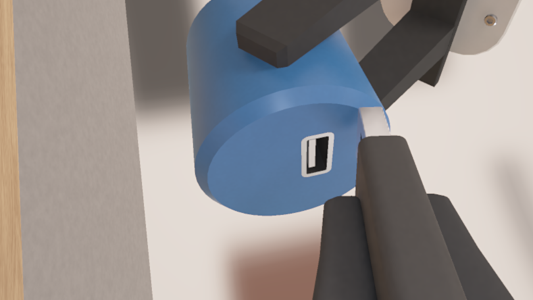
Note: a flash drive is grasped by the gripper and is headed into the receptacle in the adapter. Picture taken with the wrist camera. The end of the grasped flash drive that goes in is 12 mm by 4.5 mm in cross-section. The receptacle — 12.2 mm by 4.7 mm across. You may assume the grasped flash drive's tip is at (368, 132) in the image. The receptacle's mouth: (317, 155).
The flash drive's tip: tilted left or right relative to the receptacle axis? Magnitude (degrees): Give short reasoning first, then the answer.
Tip at (368, 132)
30 mm back along its center line: (402, 272)
If it were straight, that would be at (445, 288)
The difference has a component of 36.4 px left
At about 7.44 px/mm, that's 36.4 / 7.44 = 4.9 mm
Its tail end leans asin(4.9 / 30) = 9° that way, so its tip points right
Answer: Right, 9°

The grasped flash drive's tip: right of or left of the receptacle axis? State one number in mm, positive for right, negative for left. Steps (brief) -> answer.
Tip at (368, 132), receptacle at (317, 155)
Gap along the axis ≈ 2.7 mm
Pushed straight in, it lands at (363, 122)
Its miss has a component of 55.5 px right
Scale that way ≈ 4.84 px/mm
Offset = 55.5 / 4.84 = 11.5 mm
Answer: 11.5

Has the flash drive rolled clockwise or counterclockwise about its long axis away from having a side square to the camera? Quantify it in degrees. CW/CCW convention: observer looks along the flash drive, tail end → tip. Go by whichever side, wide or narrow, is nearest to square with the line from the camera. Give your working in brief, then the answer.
Across its tip, its midline runs from (356, 132) to (379, 131)
Square to the camera, that would run from (356, 134) to (379, 129)
So it's rolled about 14° clockwise
Answer: Clockwise, 14°

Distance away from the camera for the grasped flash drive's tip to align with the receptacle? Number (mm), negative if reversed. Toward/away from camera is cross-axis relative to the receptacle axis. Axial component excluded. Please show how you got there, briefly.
Tip at (368, 132), receptacle at (317, 155)
Gap along the axis ≈ 2.7 mm
Pushed straight in, it lands at (363, 122)
Its miss has a component of 13.7 px toward the camera
Scale that way ≈ 2.82 px/mm
Offset = 13.7 / 2.82 = 4.9 mm
Answer: 4.9

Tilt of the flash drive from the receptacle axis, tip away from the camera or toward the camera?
Away

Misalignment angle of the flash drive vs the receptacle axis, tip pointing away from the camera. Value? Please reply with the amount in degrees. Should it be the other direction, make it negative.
17

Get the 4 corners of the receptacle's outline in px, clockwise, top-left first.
(306, 140), (329, 135), (326, 169), (306, 174)

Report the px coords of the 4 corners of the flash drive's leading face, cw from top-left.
(358, 106), (382, 106), (377, 155), (355, 155)

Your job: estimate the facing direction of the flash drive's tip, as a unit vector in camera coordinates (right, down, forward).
[-0.01, -0.55, 0.83]

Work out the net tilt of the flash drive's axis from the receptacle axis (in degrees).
20°
